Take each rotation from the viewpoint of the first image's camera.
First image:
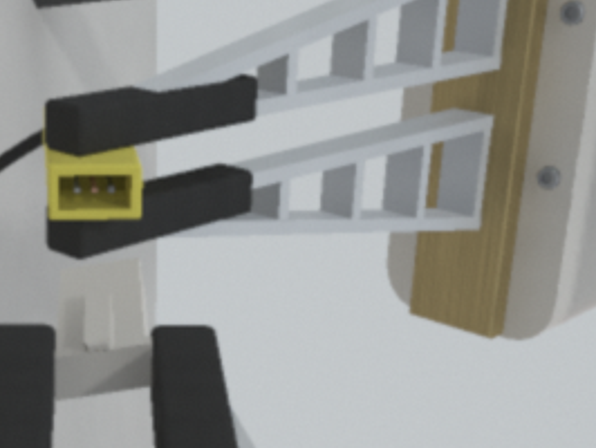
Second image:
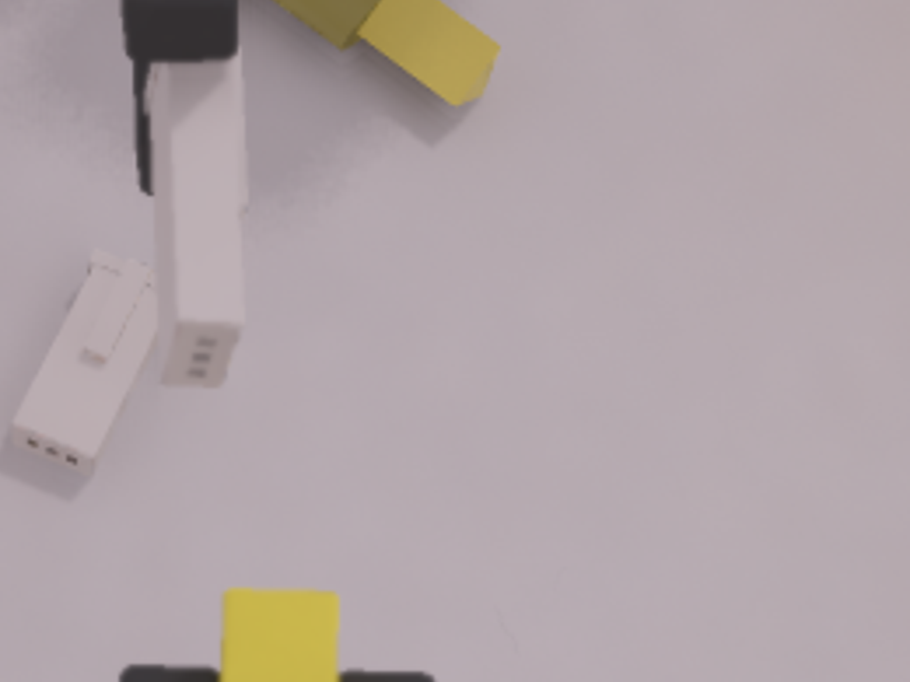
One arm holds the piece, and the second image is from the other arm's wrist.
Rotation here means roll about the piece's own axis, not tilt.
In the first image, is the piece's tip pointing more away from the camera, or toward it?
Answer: away

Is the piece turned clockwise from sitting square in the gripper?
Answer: no
